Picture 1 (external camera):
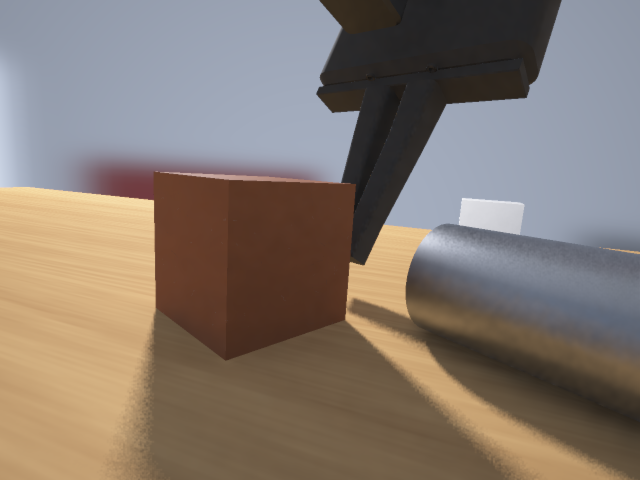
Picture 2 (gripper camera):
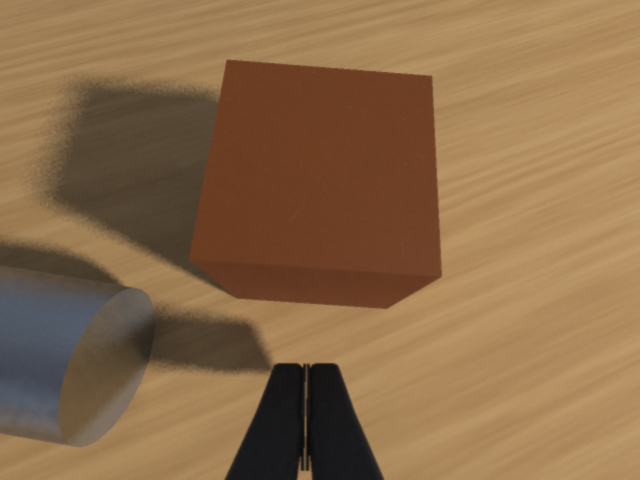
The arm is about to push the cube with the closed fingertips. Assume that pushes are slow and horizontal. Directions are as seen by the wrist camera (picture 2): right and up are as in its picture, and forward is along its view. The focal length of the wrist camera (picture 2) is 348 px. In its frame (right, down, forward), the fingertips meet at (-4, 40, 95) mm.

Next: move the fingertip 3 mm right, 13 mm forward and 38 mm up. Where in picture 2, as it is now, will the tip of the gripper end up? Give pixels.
(316, 247)

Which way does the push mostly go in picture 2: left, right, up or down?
up

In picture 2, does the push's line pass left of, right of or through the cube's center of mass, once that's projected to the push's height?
Through it

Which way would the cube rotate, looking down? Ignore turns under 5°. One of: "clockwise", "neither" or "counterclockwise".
neither
